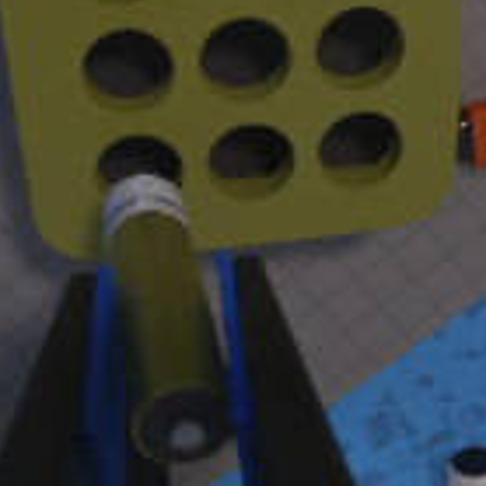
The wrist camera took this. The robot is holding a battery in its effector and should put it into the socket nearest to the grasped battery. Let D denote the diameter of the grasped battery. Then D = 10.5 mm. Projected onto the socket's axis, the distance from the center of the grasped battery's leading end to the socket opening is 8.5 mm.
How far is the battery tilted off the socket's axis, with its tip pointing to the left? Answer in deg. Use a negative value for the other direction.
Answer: +4
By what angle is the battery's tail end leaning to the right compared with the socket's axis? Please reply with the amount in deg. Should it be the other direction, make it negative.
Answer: +4
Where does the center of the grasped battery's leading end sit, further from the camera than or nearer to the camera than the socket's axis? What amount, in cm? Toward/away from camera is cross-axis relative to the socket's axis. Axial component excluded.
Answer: 0.0 cm
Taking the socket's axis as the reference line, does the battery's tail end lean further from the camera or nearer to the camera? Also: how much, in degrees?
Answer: Nearer, 3°
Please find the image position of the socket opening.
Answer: [139, 174]
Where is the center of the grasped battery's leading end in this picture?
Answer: [143, 209]
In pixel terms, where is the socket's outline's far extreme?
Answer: [141, 211]
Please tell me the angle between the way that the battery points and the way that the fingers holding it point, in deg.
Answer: 6°
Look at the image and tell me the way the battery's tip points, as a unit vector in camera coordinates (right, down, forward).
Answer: [-0.15, -0.30, 0.94]
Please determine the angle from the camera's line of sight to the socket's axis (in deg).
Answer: 30°
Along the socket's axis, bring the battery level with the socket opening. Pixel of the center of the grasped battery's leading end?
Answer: [141, 176]
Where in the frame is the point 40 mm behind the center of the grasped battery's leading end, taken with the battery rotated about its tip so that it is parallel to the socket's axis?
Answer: [156, 420]
